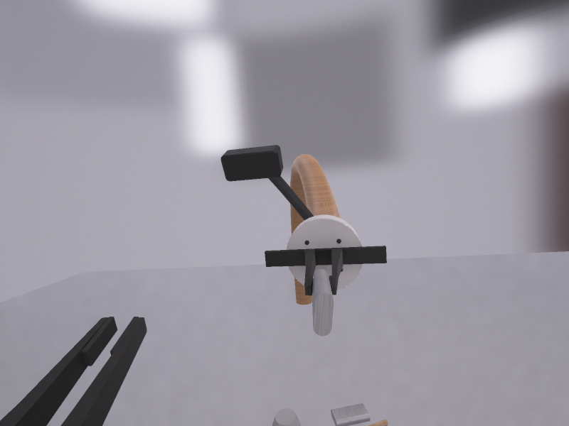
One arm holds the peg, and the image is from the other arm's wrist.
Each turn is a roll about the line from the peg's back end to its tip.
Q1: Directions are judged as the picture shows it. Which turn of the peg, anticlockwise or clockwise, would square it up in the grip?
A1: Anticlockwise

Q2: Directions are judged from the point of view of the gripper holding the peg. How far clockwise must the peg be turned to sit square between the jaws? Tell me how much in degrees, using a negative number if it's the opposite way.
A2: 8
